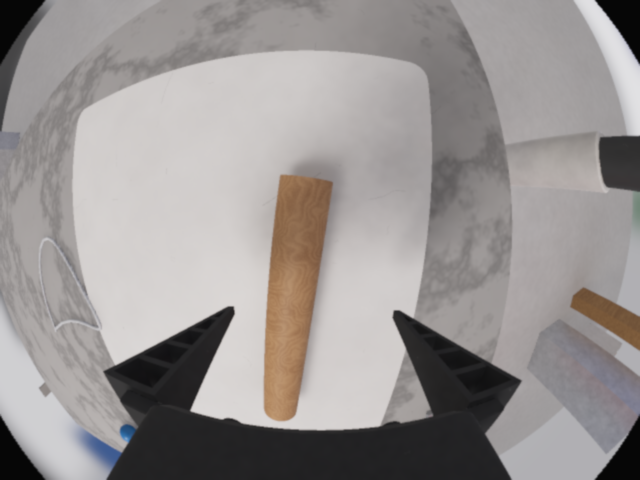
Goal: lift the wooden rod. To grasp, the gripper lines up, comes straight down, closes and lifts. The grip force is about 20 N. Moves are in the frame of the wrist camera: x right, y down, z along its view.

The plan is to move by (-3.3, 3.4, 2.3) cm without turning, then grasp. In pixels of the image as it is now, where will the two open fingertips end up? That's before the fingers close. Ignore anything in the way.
(208, 341) and (330, 351)

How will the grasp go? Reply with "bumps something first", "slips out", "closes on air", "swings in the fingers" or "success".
slips out
